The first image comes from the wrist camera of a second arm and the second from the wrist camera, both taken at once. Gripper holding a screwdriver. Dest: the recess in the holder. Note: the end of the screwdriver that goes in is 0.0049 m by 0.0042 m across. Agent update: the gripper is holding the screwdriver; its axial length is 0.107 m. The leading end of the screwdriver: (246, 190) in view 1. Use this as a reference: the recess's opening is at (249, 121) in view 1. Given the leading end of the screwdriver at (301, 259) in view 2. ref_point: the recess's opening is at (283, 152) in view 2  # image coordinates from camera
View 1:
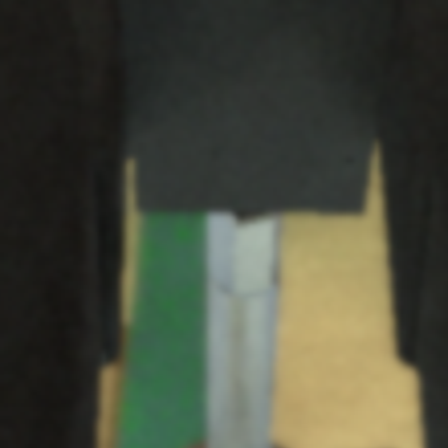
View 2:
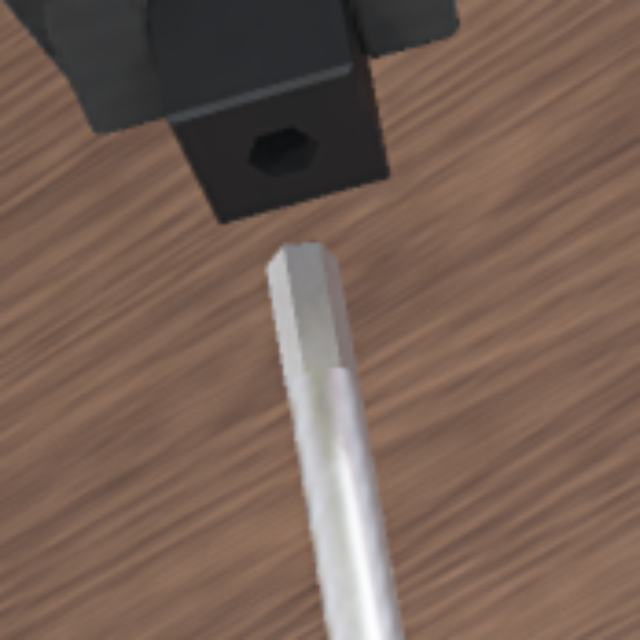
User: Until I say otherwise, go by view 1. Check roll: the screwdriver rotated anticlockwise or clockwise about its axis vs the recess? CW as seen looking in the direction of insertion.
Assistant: Clockwise
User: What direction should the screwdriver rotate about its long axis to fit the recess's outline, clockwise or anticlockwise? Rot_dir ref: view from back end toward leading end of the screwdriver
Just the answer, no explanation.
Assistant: Anticlockwise
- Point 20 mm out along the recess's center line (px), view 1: (244, 271)
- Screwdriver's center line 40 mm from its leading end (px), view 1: (239, 438)
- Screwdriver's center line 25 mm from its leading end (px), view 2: (358, 591)
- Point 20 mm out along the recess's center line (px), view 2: (326, 407)
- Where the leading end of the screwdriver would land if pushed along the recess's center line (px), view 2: (282, 152)
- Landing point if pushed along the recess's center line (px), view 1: (249, 121)
